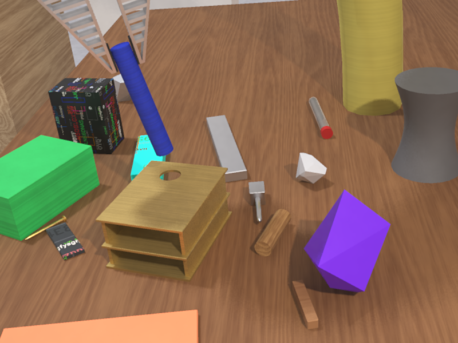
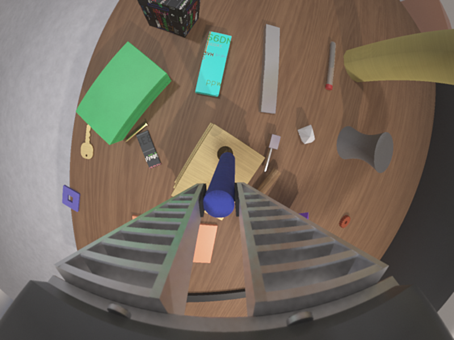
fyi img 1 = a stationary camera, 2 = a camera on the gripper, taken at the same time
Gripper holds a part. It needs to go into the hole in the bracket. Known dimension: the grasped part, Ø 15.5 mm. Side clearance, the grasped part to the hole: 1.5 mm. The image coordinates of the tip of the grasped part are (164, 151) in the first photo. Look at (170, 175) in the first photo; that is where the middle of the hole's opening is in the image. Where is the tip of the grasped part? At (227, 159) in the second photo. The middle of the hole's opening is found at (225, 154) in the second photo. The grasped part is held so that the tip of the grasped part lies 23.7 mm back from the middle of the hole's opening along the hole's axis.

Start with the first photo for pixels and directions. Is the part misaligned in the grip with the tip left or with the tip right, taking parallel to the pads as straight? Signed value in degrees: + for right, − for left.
3
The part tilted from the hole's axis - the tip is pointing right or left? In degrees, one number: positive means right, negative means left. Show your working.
Tip at (164, 151)
50 mm back along its center line: (142, 98)
If it were straight, that would be at (156, 95)
The difference has a component of 14.4 px left
At about 1.28 px/mm, that's 14.4 / 1.28 = 11.2 mm
Its back end leans asin(11.2 / 50) = 13° that way, so its tip points right
Final answer: 13
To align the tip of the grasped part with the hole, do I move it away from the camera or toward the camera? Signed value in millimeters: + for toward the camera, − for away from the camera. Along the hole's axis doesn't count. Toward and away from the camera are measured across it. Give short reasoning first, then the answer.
The first photo: tip at (164, 151), hole at (170, 175)
The second photo: tip at (227, 159), hole at (225, 154)
Let g be the gap along the axis, d the offset away from the first photo's camera, and s the offset to the right in the first photo
s ≈ -1.5 mm
In the first photo it looks 20.3 mm out along the axis: 0.88 g + 0.48 d = 20.3
In the second photo it looks 5.9 mm out along the axis: 0.26 g - 0.7 d + 0.66 s = 5.9
Solving: g = 23.6 mm, d = -1.1 mm
Final answer: -1.1
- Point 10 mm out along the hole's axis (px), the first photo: (168, 164)
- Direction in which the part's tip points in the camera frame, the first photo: [0.30, 0.81, 0.50]
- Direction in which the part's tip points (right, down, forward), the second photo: [0.05, -0.28, 0.96]
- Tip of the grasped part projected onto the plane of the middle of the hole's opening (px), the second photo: (223, 154)
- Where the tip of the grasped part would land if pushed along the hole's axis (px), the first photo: (168, 175)
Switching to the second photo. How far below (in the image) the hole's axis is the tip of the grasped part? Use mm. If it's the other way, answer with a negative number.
0.9
